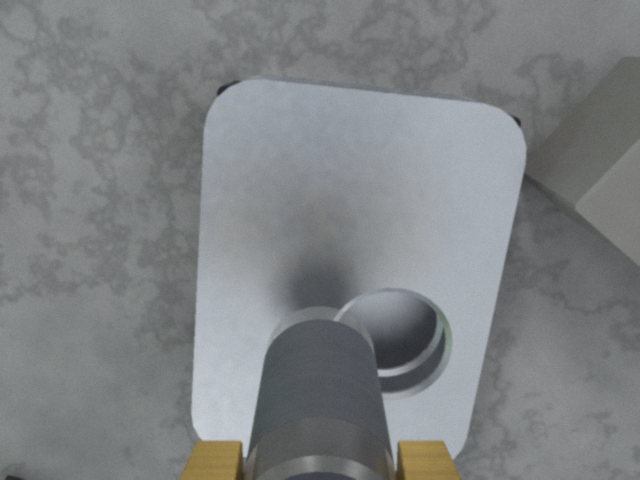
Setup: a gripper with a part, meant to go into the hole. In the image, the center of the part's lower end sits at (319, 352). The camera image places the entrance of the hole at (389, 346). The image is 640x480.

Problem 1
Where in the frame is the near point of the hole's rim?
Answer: (384, 293)

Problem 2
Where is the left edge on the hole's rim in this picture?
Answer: (332, 352)

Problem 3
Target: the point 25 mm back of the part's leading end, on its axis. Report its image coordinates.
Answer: (319, 399)

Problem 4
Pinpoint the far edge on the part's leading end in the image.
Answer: (325, 393)

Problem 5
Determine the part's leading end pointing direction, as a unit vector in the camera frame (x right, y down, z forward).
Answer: [0.00, -0.31, 0.95]

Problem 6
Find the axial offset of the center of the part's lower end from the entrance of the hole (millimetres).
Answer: 20.7

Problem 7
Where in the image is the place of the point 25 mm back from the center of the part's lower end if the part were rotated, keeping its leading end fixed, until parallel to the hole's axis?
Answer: (319, 399)

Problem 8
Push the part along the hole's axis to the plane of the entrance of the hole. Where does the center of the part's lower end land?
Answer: (319, 322)

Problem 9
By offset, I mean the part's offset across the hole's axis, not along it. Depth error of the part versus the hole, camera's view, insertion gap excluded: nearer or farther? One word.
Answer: nearer

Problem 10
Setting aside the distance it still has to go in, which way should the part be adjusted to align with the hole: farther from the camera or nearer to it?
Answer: Farther

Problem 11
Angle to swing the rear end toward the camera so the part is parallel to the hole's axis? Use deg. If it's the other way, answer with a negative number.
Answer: 0
